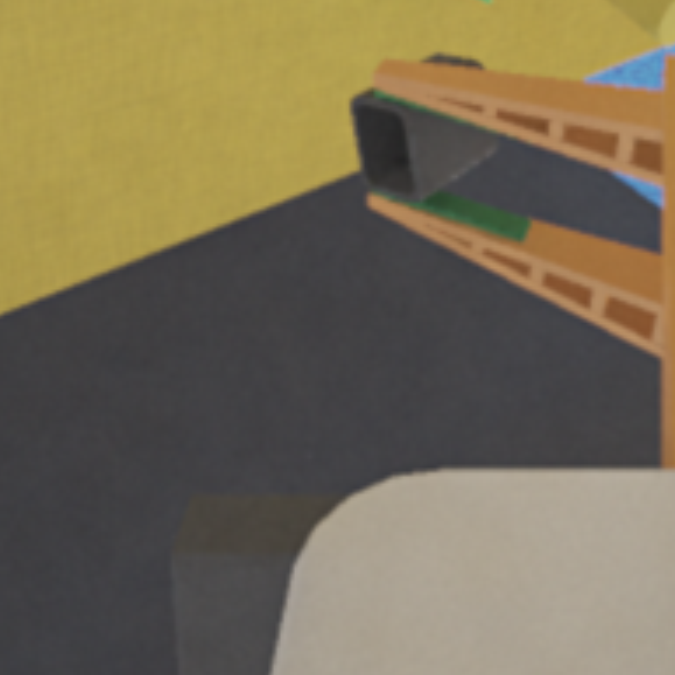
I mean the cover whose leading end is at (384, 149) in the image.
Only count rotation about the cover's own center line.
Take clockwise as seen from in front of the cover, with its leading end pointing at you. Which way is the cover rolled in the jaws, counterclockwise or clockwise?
Counterclockwise

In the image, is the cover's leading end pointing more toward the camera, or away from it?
Toward
